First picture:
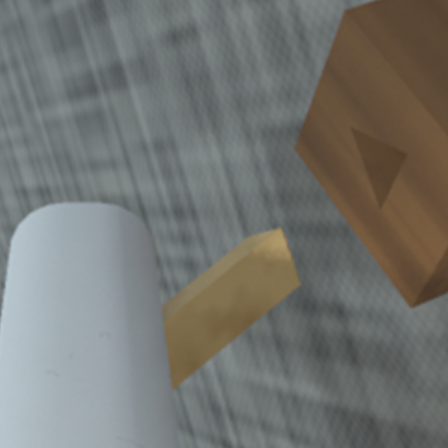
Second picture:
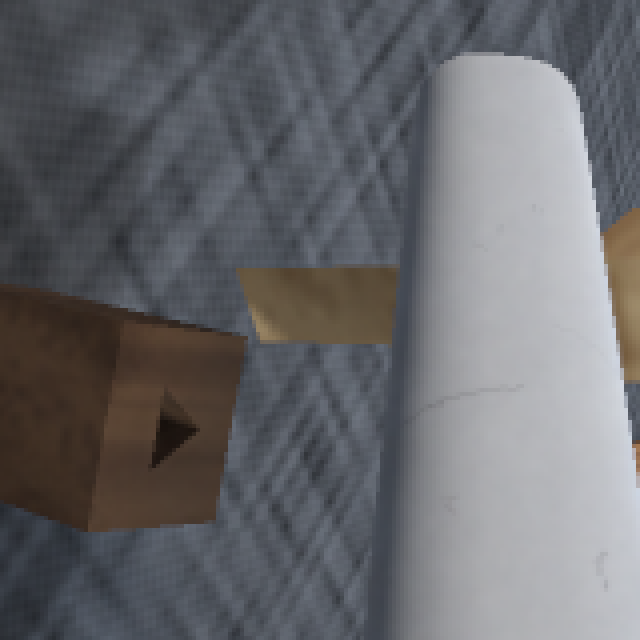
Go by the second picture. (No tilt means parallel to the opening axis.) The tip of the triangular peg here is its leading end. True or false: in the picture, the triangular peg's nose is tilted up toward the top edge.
False
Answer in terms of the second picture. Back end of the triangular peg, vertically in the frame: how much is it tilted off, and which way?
7°, up
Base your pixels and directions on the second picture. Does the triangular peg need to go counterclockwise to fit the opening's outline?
No
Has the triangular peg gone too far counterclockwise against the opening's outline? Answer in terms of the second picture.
Yes
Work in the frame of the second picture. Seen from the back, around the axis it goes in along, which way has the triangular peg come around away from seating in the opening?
Counterclockwise
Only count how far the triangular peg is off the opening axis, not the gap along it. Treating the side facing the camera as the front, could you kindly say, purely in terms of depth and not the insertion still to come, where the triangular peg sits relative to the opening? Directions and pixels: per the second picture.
Behind it
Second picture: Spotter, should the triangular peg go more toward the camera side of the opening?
Yes
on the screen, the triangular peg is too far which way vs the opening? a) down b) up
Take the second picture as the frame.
b
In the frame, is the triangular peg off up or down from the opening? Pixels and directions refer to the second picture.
up
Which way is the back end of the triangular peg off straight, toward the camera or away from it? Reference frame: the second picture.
Toward the camera, by 15°.
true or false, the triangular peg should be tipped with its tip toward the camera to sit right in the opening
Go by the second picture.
true
